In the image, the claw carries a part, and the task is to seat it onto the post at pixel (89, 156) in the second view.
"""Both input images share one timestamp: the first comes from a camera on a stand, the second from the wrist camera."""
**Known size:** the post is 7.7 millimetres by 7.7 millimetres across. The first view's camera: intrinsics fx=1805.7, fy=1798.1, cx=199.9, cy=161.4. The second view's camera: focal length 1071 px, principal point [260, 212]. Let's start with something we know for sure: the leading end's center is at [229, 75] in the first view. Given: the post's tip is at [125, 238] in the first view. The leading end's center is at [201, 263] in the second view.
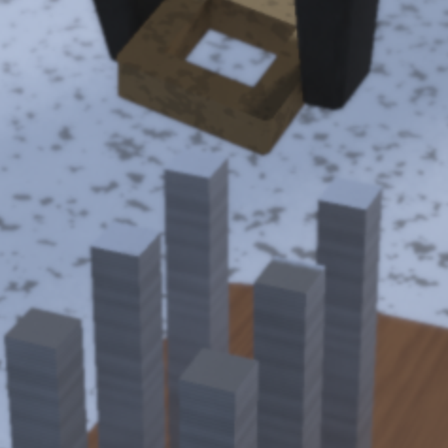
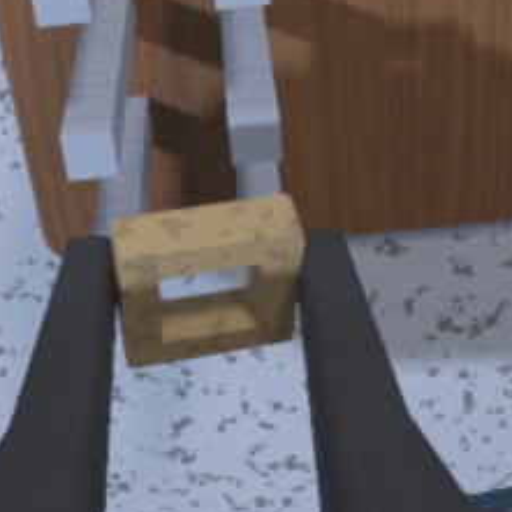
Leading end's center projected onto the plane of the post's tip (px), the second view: [199, 151]

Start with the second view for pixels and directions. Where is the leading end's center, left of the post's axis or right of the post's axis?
Right

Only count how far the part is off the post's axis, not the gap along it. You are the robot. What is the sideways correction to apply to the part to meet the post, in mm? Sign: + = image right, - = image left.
-17 mm

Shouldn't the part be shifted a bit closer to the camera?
No
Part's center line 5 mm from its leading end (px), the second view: [209, 293]

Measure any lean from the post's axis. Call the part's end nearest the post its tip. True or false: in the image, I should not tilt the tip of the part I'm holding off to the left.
True

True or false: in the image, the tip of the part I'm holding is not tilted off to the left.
False
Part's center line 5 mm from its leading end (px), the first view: [231, 48]
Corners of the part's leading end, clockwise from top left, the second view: [109, 217], [291, 191], [280, 302], [119, 328]

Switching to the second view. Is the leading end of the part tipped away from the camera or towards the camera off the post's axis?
Towards

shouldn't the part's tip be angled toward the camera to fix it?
no
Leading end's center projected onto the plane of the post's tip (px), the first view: [229, 264]
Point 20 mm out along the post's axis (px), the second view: [78, 229]

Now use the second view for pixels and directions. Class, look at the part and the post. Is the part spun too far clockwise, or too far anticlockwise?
clockwise

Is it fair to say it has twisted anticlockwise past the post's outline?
No
